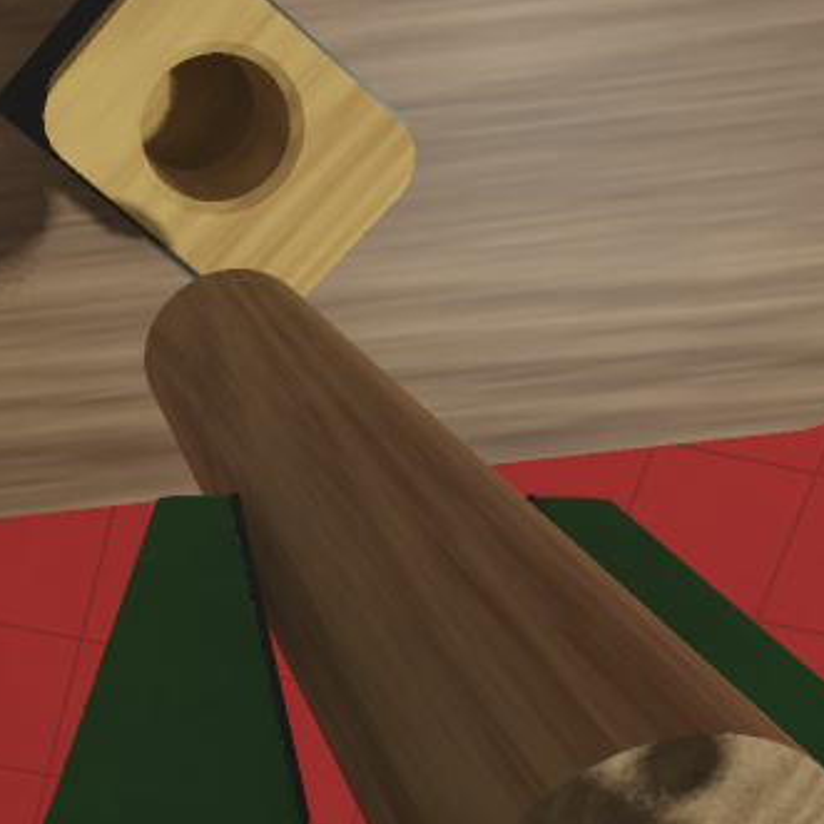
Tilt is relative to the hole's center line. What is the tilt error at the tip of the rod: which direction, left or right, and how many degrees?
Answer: Left, 7°

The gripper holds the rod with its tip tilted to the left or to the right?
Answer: The tip is tilted to the left.

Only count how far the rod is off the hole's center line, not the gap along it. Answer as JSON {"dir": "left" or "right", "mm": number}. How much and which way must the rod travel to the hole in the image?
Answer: {"dir": "right", "mm": 2.0}

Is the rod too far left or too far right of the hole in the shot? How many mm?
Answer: Left, 2.0 mm

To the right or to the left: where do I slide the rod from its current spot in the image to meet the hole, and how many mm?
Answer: To the right, 2.0 mm

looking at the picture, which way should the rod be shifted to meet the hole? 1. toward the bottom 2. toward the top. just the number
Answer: 2

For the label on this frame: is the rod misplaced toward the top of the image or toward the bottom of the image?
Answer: Bottom

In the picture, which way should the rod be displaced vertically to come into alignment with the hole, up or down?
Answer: Up
